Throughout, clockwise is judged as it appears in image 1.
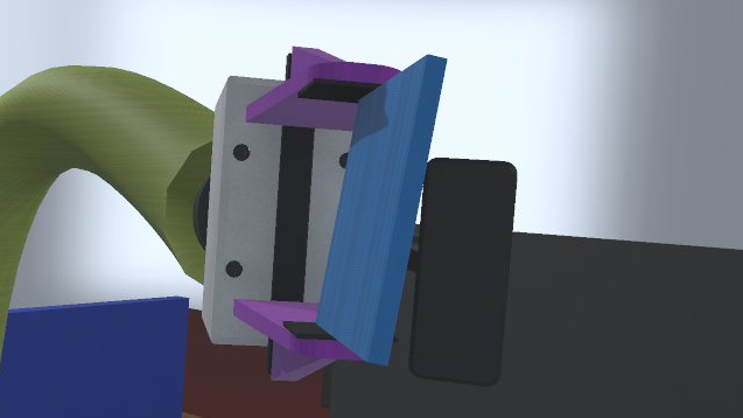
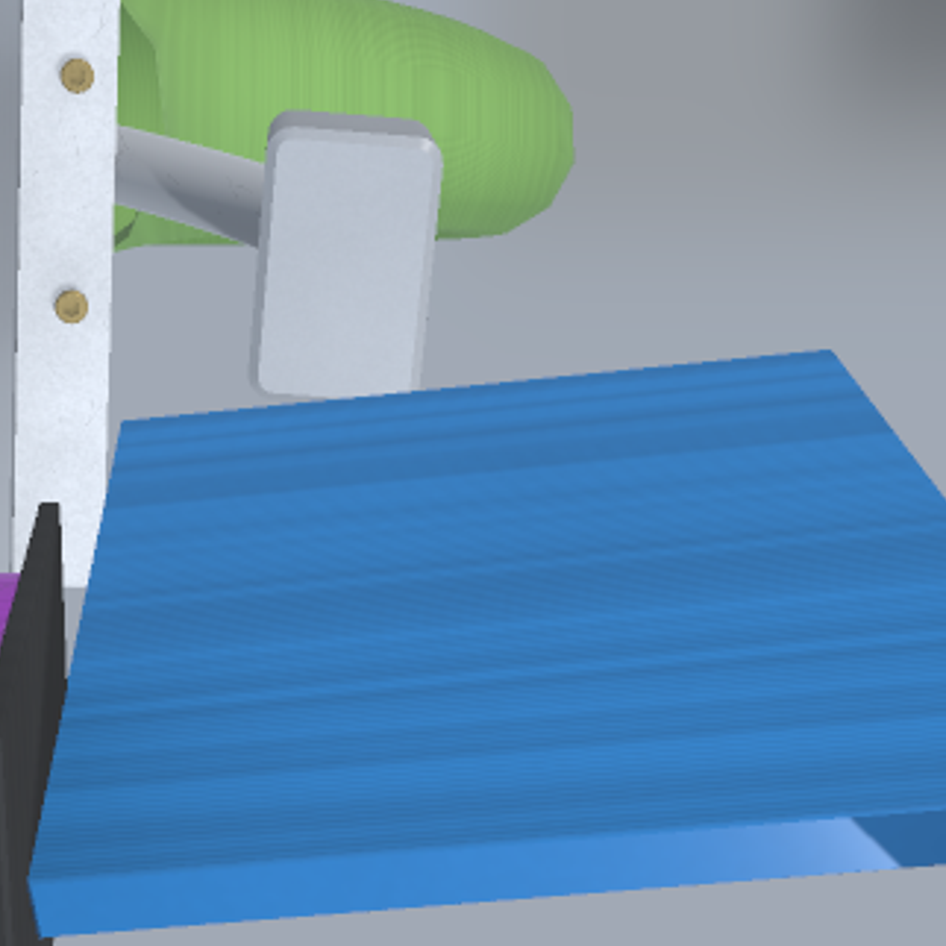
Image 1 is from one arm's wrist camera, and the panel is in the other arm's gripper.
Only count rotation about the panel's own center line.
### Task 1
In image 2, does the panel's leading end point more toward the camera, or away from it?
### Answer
away

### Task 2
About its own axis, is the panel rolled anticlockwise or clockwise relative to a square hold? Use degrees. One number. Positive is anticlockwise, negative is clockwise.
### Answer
-7.5
